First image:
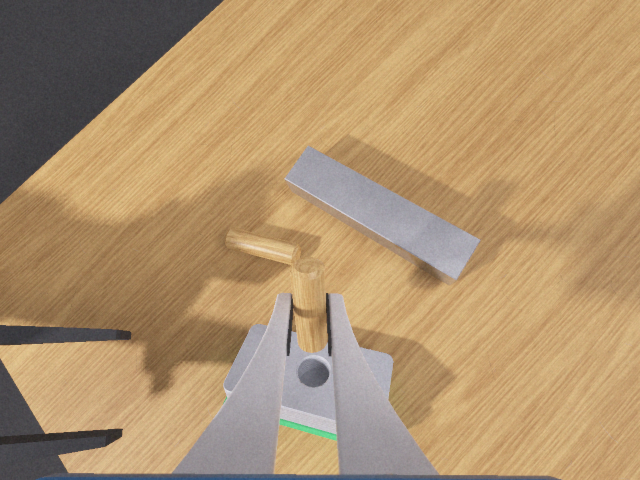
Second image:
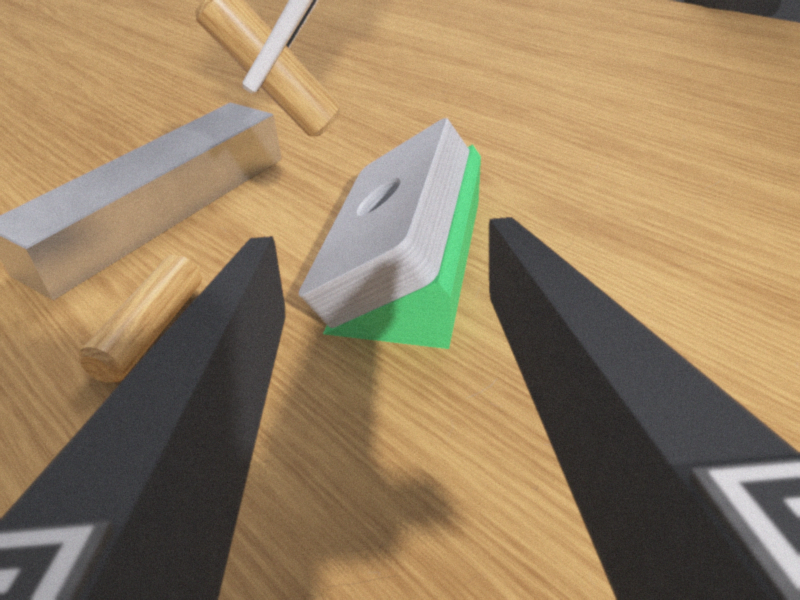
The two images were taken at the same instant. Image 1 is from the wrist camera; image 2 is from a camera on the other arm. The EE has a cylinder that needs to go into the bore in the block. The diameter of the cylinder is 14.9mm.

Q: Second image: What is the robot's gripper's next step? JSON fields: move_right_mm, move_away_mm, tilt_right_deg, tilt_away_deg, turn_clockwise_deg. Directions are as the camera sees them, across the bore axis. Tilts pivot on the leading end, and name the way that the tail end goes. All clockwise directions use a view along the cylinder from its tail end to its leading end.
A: {"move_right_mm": -2.0, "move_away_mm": 0.5, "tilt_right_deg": 5, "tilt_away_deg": 1, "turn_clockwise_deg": 0}
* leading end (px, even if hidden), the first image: (312, 342)
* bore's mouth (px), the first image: (313, 370)
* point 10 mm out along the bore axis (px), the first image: (313, 361)
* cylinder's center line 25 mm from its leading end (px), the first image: (310, 308)
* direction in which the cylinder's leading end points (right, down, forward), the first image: [0.04, 0.80, 0.59]
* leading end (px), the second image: (328, 124)
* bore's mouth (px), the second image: (378, 196)
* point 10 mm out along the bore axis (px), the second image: (361, 174)
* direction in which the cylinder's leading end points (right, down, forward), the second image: [0.65, 0.62, 0.43]
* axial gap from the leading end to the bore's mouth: 30.3 mm
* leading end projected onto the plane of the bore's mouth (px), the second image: (382, 193)
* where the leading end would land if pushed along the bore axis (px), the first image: (313, 374)
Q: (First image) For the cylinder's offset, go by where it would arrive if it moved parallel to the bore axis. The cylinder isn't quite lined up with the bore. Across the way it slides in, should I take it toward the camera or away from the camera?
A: away
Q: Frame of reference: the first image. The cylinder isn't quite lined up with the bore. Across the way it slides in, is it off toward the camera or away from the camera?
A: toward
